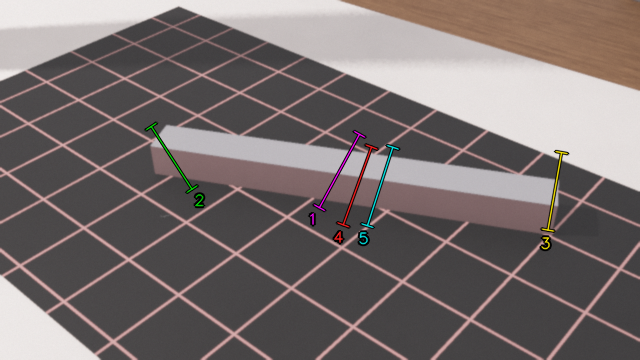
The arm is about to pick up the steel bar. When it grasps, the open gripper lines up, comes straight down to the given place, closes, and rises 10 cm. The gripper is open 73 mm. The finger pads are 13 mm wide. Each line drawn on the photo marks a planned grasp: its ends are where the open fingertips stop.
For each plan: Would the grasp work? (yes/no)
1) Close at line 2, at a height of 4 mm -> no
